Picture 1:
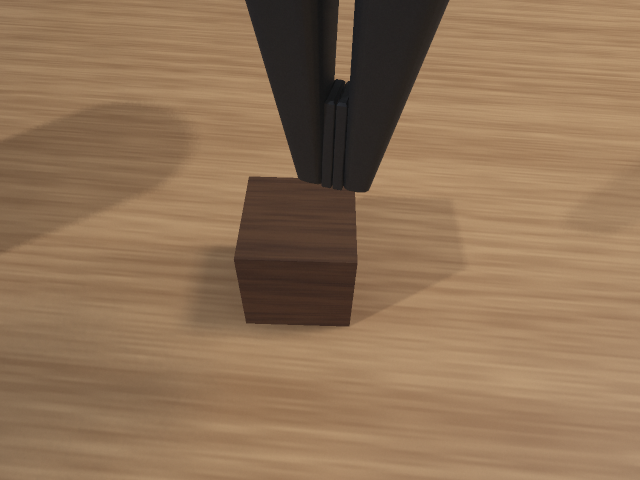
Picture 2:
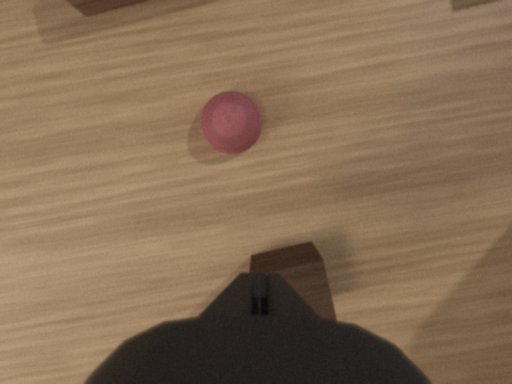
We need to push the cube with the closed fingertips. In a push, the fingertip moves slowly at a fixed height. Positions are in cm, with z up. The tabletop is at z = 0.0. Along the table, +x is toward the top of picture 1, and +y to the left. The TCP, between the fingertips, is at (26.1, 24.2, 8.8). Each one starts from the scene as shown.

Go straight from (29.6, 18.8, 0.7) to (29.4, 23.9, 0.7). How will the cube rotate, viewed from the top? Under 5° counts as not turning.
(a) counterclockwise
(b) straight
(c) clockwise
b

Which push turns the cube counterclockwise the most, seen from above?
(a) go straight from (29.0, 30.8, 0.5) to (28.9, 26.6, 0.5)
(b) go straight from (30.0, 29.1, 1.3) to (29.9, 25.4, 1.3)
(a)
